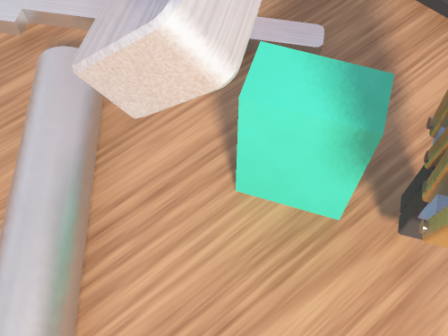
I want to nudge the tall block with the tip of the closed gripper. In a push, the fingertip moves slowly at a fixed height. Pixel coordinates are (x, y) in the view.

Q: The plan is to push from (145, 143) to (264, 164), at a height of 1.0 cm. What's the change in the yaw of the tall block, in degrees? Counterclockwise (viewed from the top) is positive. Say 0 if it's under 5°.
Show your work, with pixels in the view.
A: In the view, it goes mostly right.
The center of mass is at (304, 140). Projected to the push's height, it's at (296, 170).
The push's line passes through the center of mass.
Pushing right, through the center of mass, slides it with almost no turn.
Answer: 0
